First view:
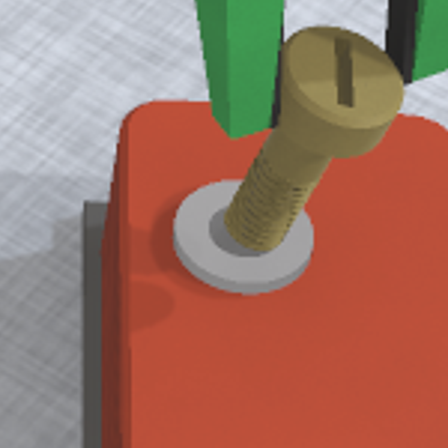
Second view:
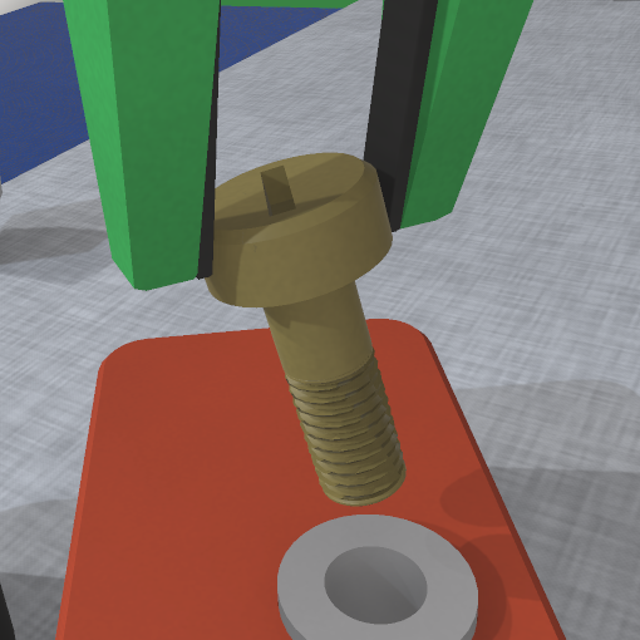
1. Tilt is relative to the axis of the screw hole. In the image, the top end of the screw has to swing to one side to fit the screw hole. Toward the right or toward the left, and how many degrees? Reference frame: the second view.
Toward the right, 13°
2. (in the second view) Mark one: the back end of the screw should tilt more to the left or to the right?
right
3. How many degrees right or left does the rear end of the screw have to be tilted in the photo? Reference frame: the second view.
13° right.
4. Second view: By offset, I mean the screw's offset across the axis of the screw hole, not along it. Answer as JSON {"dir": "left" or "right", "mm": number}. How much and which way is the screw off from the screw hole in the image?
{"dir": "left", "mm": 1.2}
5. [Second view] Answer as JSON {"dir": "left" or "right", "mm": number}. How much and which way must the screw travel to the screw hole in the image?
{"dir": "right", "mm": 1.2}
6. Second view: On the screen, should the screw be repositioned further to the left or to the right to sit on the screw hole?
It should be repositioned further to the right.
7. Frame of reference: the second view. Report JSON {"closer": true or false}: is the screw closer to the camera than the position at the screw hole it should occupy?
{"closer": false}
